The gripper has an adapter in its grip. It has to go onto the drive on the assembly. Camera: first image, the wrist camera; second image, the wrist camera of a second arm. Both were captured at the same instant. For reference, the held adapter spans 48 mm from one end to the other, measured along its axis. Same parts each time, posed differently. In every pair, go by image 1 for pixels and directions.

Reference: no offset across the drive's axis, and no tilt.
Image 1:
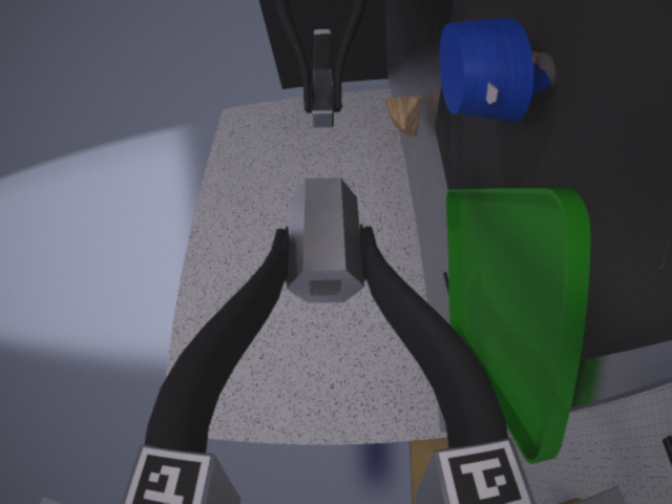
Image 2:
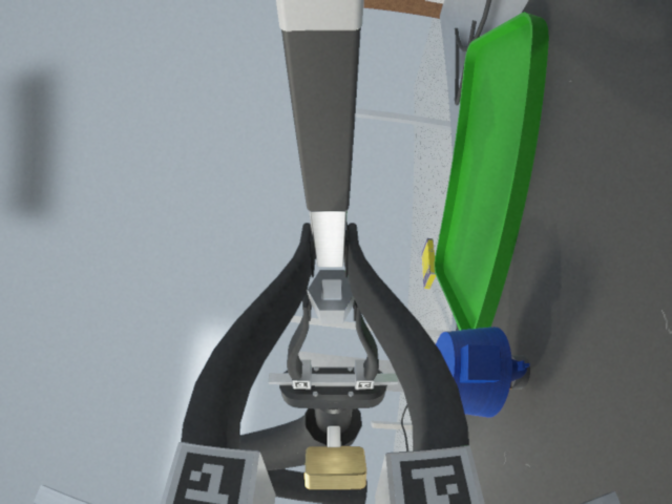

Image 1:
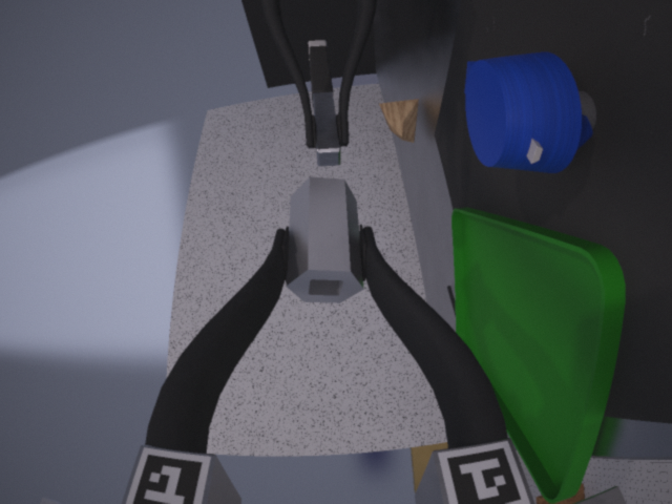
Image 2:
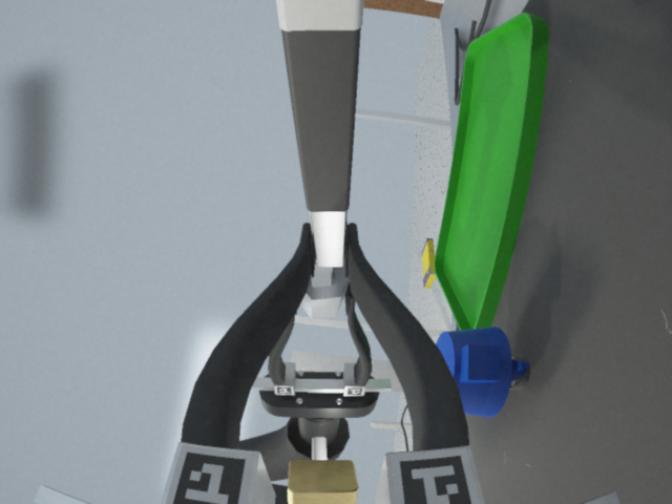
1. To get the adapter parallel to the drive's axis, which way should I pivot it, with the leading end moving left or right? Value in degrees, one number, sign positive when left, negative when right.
3
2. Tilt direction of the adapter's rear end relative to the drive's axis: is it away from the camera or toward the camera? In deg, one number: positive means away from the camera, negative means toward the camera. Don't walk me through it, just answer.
-2
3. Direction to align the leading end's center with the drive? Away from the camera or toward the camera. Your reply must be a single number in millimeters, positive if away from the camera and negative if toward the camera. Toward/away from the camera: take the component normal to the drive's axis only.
1.4
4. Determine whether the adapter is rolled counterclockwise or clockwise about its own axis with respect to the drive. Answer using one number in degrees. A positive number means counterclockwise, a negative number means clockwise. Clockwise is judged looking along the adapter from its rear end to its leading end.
-8
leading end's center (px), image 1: [324, 197]
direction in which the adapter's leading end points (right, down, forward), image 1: [-0.03, -0.82, 0.57]
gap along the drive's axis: 27.9 mm

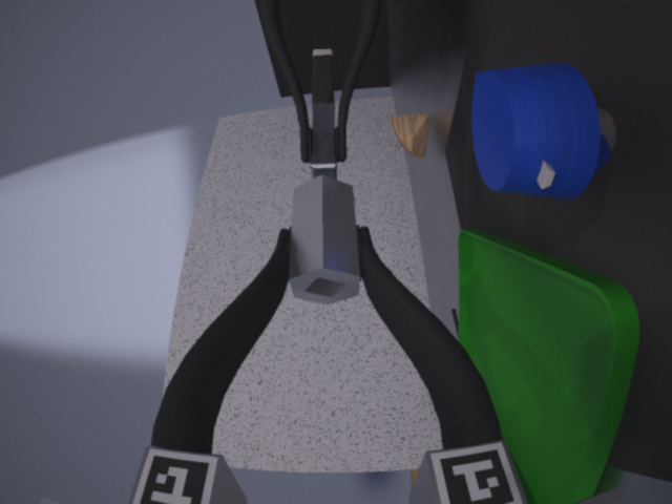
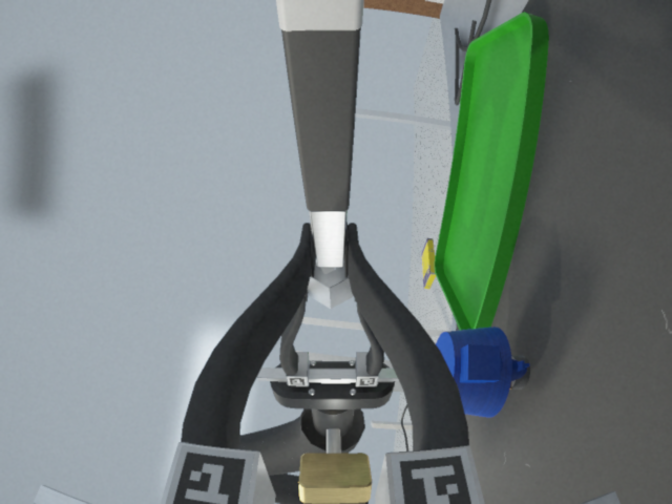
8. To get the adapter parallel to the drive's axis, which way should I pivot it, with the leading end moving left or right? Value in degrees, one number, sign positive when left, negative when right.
0
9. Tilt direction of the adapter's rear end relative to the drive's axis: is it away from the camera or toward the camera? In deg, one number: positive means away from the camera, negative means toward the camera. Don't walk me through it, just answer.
0
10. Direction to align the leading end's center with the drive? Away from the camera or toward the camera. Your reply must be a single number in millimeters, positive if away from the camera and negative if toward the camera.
-2.8
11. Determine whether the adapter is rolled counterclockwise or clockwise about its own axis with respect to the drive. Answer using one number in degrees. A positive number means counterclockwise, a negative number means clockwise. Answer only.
-29
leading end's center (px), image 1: [324, 197]
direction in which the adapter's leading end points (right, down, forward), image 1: [-0.03, -0.82, 0.57]
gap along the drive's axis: 12.7 mm

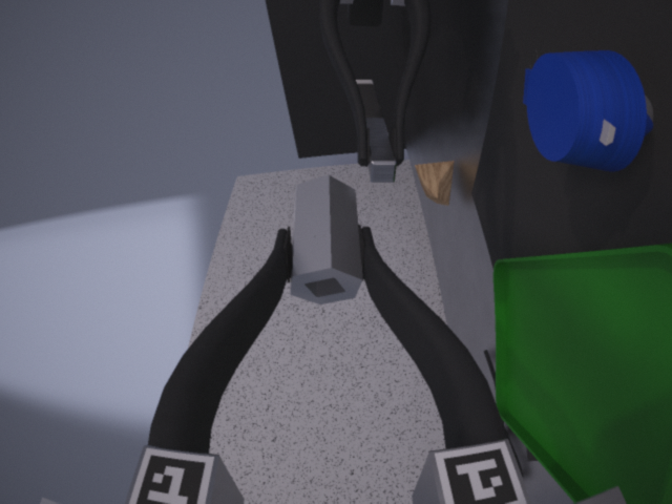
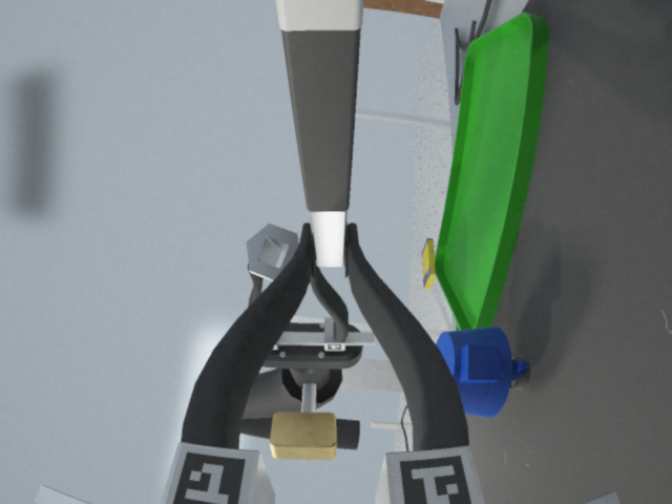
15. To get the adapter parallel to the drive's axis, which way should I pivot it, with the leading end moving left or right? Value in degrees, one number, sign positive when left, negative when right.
0
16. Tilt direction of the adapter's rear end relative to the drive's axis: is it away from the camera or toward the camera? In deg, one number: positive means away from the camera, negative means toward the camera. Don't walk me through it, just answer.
12
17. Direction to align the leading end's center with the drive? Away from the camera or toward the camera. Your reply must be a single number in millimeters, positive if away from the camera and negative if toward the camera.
-3.0
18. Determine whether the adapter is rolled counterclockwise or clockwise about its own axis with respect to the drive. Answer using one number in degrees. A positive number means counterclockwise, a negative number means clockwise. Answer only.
20
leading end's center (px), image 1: [323, 197]
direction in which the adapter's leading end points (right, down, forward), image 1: [-0.03, -0.82, 0.57]
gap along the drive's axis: 12.4 mm

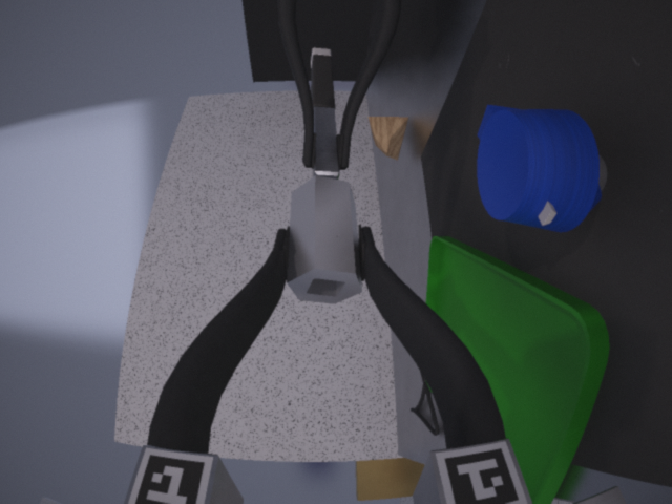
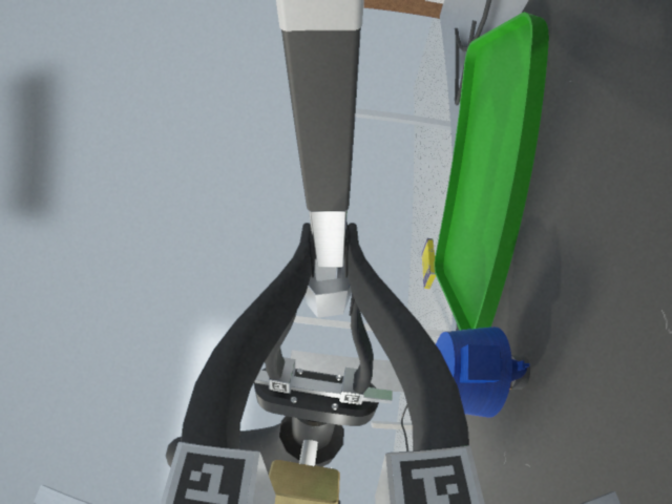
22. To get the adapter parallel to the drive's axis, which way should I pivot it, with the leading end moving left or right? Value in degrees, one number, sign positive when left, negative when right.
1
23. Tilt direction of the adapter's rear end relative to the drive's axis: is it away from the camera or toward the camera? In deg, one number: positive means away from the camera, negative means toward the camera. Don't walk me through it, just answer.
-2
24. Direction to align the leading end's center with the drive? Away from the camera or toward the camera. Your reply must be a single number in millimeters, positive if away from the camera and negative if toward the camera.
2.4
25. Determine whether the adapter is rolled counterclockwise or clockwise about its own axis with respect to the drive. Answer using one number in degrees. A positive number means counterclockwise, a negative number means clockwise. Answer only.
-9
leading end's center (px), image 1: [324, 197]
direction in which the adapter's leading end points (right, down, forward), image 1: [-0.03, -0.82, 0.57]
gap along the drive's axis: 12.4 mm

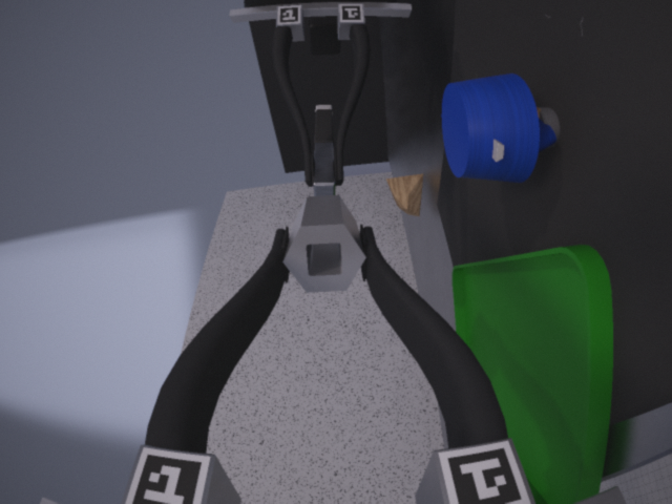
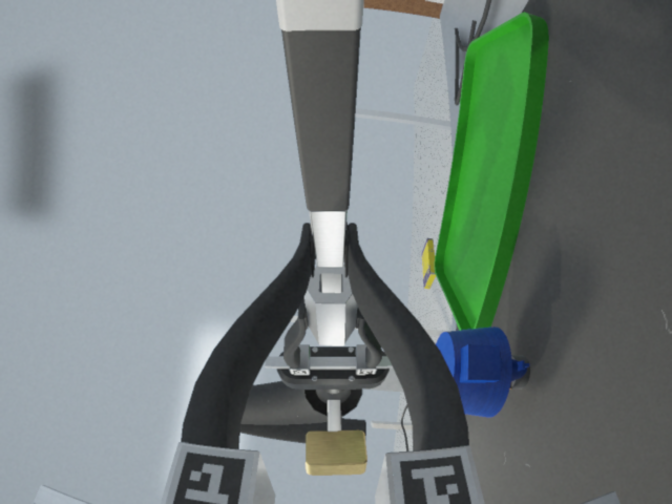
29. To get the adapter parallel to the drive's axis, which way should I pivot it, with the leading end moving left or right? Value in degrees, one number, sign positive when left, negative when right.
0
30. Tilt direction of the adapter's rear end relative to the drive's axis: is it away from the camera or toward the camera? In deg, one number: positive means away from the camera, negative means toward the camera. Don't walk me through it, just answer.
-21
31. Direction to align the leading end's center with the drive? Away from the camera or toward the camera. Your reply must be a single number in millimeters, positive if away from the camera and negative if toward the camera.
4.3
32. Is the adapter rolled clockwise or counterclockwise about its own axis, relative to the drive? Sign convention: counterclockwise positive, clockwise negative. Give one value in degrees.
1
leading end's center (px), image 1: [324, 222]
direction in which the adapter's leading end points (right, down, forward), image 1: [-0.03, -0.35, 0.94]
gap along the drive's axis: 33.3 mm
